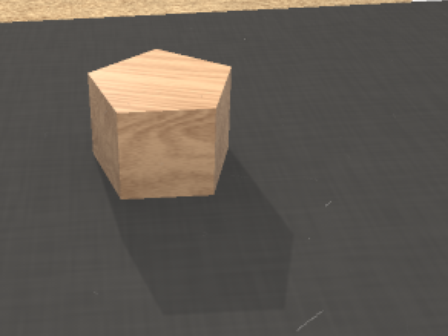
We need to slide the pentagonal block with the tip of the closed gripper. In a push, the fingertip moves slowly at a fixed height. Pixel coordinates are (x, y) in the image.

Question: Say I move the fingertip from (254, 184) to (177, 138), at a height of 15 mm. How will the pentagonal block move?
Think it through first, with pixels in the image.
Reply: In the image, it goes mostly left.
The center of mass is at (162, 122). Projected to the push's height, it's at (162, 130).
The push's line passes through the center of mass.
Pushing left, through the center of mass, slides it with almost no turn.
Answer: It slides along with almost no turn.
